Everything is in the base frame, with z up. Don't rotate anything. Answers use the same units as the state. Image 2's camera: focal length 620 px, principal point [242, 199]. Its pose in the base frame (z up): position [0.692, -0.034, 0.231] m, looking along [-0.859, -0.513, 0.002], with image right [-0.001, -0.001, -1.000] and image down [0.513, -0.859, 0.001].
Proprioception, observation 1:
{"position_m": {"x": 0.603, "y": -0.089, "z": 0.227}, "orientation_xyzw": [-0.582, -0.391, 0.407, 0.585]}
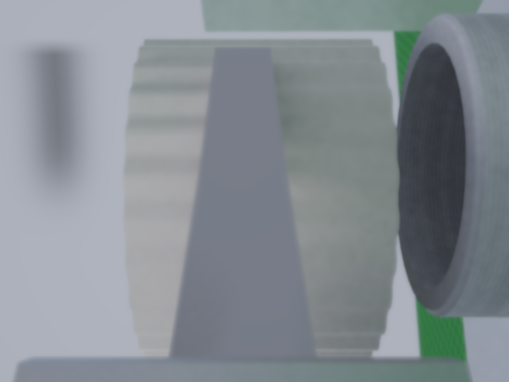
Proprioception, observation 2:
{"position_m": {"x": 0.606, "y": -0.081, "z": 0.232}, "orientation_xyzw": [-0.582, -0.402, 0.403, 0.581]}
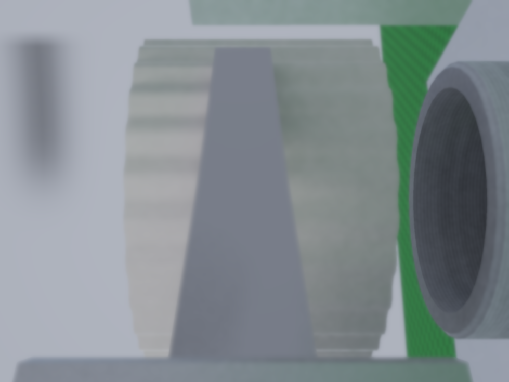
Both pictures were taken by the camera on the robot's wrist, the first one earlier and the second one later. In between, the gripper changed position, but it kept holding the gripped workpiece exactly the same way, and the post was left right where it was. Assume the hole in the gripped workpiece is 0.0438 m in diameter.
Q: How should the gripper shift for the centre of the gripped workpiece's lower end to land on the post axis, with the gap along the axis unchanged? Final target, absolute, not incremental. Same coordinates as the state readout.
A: {"x": 0.606, "y": -0.081, "z": 0.232}
